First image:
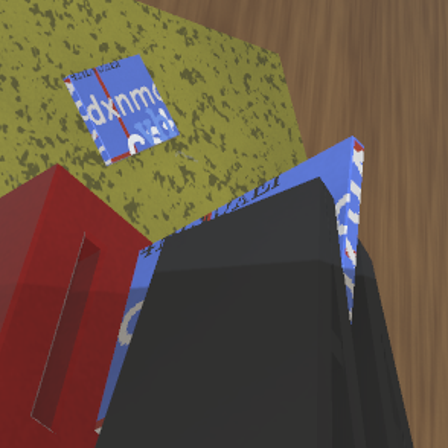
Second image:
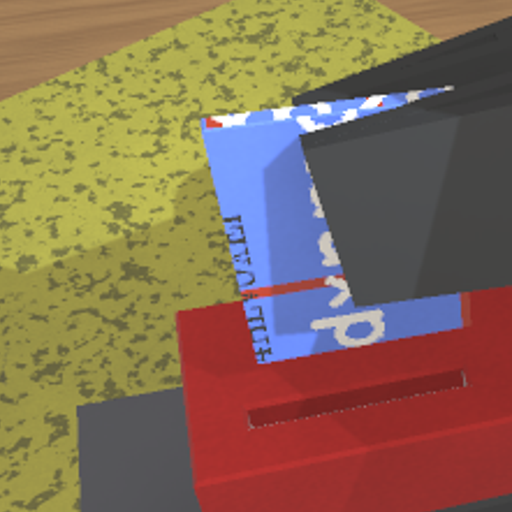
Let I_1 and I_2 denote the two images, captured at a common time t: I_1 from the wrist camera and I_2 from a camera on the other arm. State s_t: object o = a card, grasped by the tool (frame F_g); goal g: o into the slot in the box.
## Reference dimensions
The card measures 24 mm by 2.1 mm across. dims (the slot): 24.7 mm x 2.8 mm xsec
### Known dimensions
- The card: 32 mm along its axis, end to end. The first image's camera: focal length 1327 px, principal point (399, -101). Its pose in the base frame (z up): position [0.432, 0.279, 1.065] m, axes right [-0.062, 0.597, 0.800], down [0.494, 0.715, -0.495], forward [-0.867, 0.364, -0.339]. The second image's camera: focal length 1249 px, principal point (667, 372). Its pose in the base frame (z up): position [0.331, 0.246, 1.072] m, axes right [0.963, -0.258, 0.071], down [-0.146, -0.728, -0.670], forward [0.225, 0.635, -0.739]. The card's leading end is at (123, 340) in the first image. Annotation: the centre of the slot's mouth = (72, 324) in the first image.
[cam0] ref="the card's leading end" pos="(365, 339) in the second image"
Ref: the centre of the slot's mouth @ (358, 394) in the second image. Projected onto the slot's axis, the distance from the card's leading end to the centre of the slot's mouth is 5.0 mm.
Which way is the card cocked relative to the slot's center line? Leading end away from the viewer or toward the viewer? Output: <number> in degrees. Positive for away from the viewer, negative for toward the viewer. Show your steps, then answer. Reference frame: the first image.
If it were straight, the card would be seen about 51° from end-on
It's seen about 51° from end-on
Its tail end leans 51 - 51 = 0°
Answer: 0
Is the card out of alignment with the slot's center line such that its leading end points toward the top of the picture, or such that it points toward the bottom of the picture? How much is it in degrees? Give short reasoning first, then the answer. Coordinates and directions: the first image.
Leading end at (123, 340)
30 mm back along its center line: (337, 230)
If it were straight, that would be at (337, 228)
The difference has a component of 2.0 px toward the bottom of the picture
At about 9.95 px/mm, that's 2.0 / 9.95 = 0.2 mm
Its tail end leans asin(0.2 / 30) = 0° that way
Answer: 0°
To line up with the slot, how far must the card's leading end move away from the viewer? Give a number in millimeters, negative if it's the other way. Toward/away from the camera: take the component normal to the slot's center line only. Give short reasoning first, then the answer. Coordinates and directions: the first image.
The first image: leading end at (123, 340), slot at (72, 324)
The second image: leading end at (365, 339), slot at (358, 394)
Let g be the gap along the axis, d the offset away from the first image's camera, and s the offset downward in the first image
s ≈ 4.1 mm
In the first image it looks 4.2 mm out along the axis: 0.76 g + 0.64 d - 0.01 s = 4.2
In the second image it looks 1.8 mm across the axis (right is positive): -0.82 d + 0.58 s = 1.8
Solving: g = 5.0 mm, d = 0.7 mm
Answer: -0.7
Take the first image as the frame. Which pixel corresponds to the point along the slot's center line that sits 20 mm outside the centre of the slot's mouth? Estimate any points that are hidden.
(206, 252)
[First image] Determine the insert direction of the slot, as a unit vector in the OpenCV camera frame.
[-0.80, 0.50, 0.34]
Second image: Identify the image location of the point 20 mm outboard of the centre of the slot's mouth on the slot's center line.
(336, 267)
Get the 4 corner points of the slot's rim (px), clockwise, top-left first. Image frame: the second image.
(246, 407), (461, 365), (467, 382), (249, 425)
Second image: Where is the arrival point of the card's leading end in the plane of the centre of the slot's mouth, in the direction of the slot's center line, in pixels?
(370, 368)
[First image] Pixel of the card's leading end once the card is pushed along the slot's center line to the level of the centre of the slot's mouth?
(91, 357)
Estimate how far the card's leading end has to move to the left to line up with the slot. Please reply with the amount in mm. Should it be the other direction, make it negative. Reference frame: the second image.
1.8
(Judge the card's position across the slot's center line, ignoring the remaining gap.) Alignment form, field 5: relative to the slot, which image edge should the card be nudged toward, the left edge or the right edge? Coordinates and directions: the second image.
Left edge
